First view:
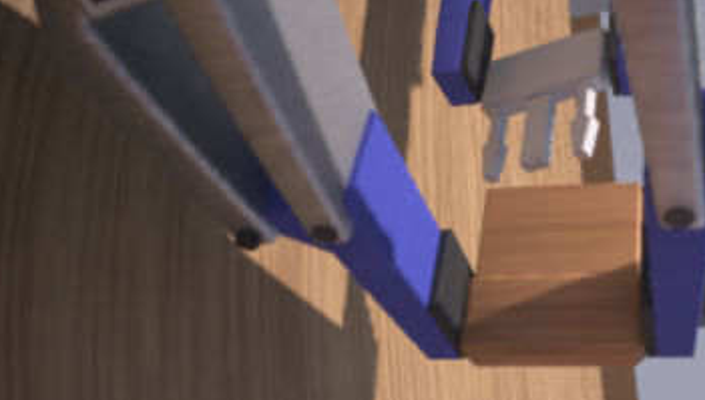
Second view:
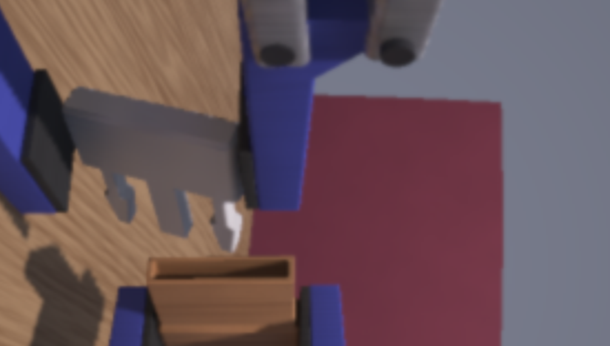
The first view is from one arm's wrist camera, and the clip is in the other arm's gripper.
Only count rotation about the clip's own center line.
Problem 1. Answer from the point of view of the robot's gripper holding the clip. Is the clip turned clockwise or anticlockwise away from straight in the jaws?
Clockwise
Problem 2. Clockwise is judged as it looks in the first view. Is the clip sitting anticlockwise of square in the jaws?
Yes
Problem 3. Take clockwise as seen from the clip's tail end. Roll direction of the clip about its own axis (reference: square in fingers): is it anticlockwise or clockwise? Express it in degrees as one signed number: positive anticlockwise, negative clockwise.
-18
